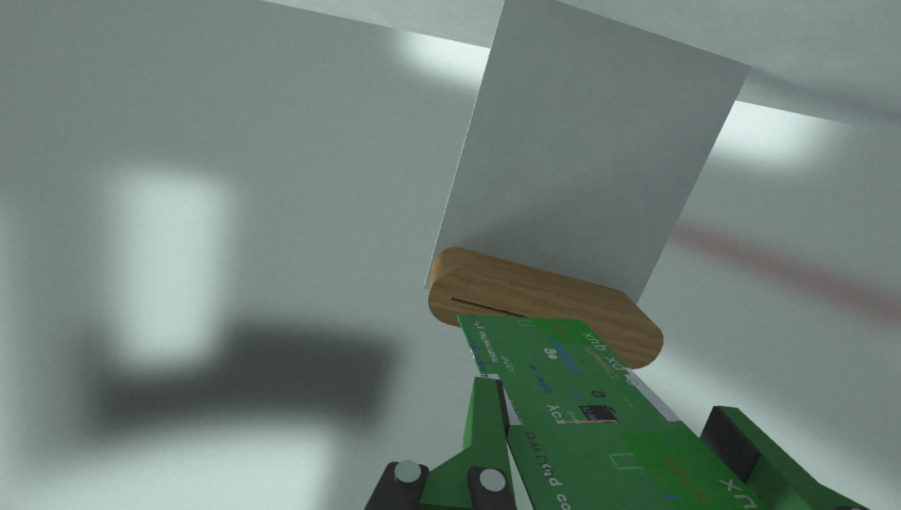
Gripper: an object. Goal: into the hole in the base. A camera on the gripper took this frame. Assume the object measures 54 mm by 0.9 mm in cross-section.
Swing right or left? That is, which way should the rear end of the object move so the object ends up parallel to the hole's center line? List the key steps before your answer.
Tip at x=521, y=317
50 mm back along its center line: x=580, y=401
If it were straight, that would be at x=550, y=401
The difference has a component of 29.2 px right
At about 3.51 px/mm, that's 29.2 / 3.51 = 8.3 mm
Its rear end leans asin(8.3 / 50) = 10° that way, so its tip points left
So: Left

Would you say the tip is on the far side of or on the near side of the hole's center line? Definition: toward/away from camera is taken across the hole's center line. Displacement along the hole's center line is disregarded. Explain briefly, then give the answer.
Tip at x=521, y=317, hole at x=509, y=313
Gap along the axis ≈ 16.6 mm
Pushed straight in, it lands at x=515, y=299
Its miss has a component of 11.6 px to the near side
Scale that way ≈ 1.99 px/mm
Offset = 11.6 / 1.99 = 5.8 mm
So: Near side

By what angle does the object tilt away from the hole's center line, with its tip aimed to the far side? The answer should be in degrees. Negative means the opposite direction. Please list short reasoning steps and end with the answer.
If it were straight, the object would be seen about 30° from end-on
It's seen about 35° from end-on
Its rear end leans 35 - 30 = 5° to the far side, so its tip points to the near side
So: -5

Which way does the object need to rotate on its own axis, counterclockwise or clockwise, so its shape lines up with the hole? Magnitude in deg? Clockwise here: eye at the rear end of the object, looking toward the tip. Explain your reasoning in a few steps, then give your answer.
Across its tip, its midline runs from x=460, y=315 to x=578, y=319
Matched to the hole, that would run from x=462, y=307 to x=575, y=327
So it's rolled about 8° counterclockwise
So: 8° clockwise

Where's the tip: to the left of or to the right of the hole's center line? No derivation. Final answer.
Right

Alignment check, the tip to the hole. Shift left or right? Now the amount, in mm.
4.4 mm left
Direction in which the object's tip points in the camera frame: [-0.18, -0.34, 0.92]
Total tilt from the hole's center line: 10°
